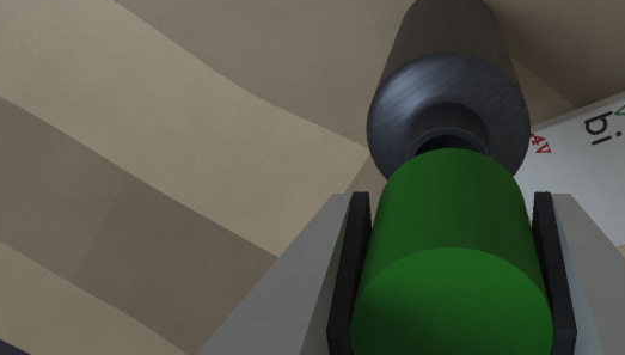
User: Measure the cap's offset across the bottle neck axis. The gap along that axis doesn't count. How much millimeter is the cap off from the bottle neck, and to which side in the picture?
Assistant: 1 mm to the right
